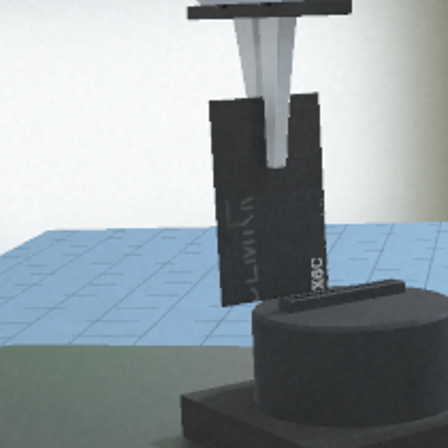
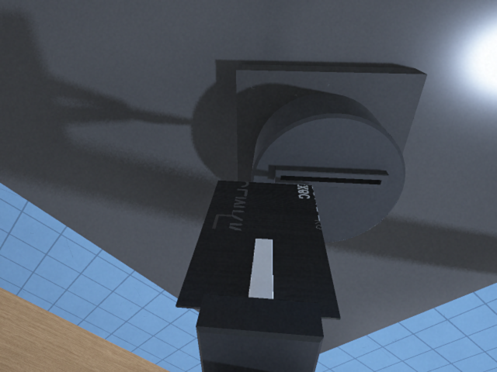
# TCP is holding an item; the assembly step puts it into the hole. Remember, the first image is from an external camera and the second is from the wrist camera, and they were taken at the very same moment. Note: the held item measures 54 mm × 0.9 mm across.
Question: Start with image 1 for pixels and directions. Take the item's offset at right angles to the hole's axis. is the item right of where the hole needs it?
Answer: no
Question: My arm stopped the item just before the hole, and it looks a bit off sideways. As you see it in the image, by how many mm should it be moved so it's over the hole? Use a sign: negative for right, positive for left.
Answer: -29 mm
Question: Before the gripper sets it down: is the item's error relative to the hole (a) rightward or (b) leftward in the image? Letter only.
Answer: b
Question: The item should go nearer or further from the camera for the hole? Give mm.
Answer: Further, 23 mm.
